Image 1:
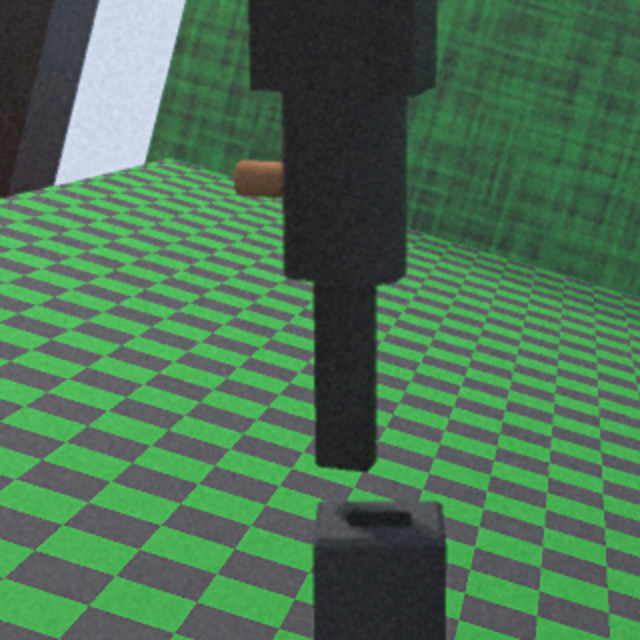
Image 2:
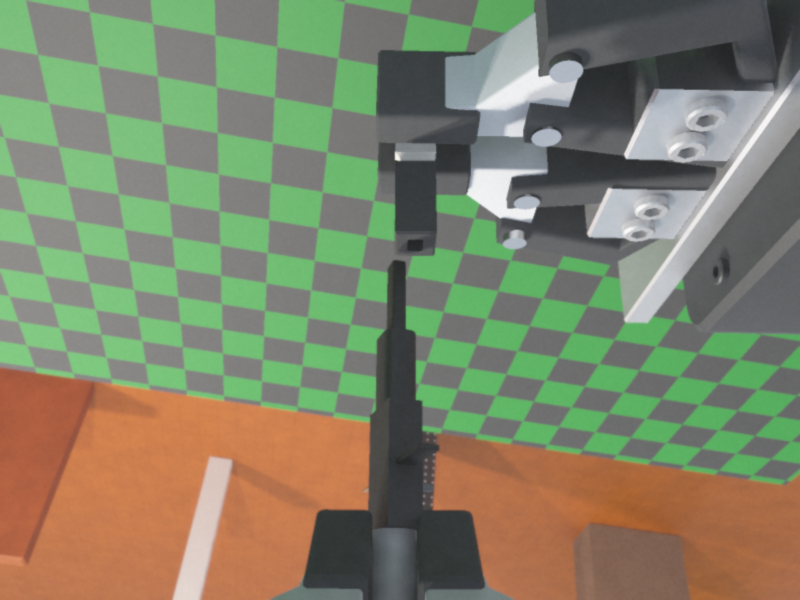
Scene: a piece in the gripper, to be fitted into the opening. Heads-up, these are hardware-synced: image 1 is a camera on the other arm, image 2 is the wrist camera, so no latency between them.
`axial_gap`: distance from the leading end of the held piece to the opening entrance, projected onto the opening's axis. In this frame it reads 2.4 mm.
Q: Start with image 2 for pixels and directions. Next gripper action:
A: Roll the piece 17° counterclockwise, as seen from its back end. Move the piece 3 mm right and 2 mm closer to the camera. Then slide it straight in.
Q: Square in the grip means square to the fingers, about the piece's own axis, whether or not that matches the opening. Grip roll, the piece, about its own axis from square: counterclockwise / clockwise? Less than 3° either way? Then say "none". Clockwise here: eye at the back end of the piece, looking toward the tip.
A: clockwise
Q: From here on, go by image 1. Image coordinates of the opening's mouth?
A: (379, 518)
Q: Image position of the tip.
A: (346, 464)
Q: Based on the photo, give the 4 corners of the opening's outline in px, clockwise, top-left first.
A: (347, 510), (411, 510), (412, 527), (347, 527)
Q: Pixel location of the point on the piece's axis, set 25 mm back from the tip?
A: (343, 61)
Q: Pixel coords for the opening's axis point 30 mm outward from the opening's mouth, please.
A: (379, 21)
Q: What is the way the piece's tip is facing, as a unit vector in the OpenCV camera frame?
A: [0.00, 0.97, 0.26]
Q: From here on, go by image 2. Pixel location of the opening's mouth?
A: (415, 245)
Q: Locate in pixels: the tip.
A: (396, 265)
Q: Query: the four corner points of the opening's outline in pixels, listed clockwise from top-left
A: (407, 239), (423, 239), (422, 251), (407, 251)
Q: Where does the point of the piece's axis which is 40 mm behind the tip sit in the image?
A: (394, 524)
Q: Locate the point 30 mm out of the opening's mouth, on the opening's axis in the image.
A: (415, 432)
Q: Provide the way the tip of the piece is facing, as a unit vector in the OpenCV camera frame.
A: [0.01, -0.91, 0.41]
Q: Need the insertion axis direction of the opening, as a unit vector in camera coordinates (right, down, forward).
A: [0.01, -0.91, 0.41]
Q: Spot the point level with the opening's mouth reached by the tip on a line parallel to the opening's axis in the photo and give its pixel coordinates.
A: (396, 251)
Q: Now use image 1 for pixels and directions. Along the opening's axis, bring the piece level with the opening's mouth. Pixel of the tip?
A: (346, 500)
